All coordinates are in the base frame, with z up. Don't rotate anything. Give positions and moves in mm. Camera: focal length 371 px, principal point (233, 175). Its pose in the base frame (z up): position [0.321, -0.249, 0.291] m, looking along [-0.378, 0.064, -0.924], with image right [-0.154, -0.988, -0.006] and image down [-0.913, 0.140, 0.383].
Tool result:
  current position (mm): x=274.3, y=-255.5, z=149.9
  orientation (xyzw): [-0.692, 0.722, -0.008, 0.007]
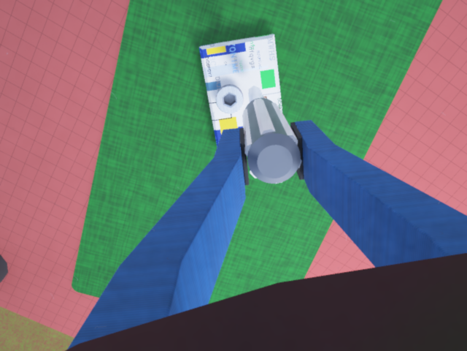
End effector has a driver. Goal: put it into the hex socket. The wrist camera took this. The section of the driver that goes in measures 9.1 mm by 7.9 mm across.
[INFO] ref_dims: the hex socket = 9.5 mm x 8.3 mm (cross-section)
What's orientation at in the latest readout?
[-0.692, 0.722, -0.008, 0.007]
